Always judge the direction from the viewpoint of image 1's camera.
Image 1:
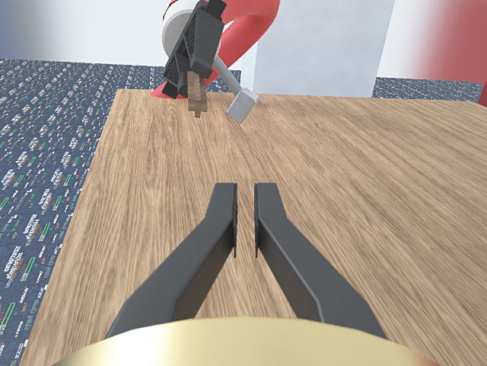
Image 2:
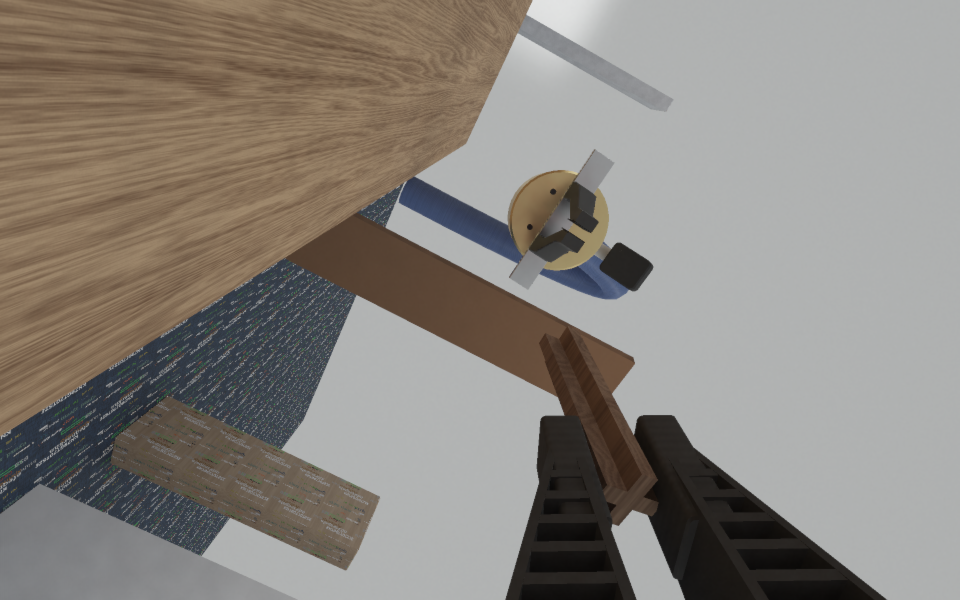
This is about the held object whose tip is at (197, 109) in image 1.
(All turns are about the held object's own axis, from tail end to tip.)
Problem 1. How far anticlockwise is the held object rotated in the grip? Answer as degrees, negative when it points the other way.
26

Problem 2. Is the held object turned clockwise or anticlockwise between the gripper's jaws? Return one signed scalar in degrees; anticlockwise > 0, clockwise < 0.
26
